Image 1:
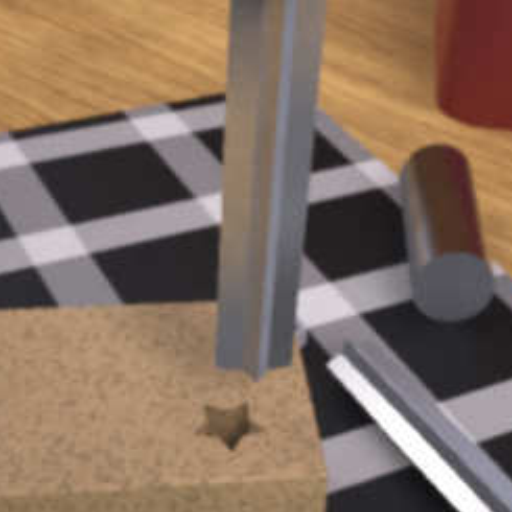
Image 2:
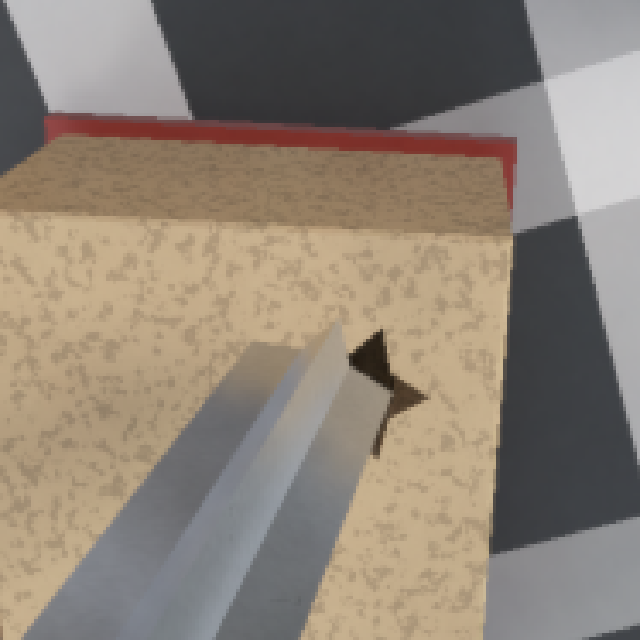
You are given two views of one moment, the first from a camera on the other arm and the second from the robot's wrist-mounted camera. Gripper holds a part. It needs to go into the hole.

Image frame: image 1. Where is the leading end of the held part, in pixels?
(251,361)

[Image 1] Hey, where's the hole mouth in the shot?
(228,424)

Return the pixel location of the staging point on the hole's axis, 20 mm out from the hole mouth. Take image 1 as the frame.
(229,337)

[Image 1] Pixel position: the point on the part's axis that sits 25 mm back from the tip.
(260,235)

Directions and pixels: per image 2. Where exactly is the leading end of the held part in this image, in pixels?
(315,387)

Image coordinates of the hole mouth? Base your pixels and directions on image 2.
(357,394)

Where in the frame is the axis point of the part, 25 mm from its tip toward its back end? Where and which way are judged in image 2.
(267,475)

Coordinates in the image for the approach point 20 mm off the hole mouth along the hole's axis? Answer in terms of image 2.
(344,465)

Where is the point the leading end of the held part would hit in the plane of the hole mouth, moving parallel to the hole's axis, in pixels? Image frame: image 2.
(325,350)

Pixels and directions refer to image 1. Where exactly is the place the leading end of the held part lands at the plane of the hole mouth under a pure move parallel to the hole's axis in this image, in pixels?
(250,411)

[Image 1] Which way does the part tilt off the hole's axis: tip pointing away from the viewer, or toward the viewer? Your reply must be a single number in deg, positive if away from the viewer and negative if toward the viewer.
-4

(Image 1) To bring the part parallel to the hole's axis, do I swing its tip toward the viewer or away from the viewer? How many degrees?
4 degrees away

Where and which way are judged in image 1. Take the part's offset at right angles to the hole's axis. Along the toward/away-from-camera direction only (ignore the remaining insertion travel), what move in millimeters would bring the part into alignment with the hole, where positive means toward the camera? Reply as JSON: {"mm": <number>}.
{"mm": 4}

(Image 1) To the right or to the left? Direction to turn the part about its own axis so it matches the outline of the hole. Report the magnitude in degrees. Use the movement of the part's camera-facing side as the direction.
1 degree left

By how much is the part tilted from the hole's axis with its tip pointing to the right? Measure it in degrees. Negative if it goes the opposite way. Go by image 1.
-2

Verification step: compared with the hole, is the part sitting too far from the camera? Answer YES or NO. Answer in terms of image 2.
NO

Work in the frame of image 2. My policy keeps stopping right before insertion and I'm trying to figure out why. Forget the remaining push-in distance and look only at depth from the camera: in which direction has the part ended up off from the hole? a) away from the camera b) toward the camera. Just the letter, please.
b

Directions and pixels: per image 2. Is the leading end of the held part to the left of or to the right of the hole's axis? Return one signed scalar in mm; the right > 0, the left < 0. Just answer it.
-4

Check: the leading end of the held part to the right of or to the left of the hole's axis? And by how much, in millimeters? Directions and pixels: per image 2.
4 mm left
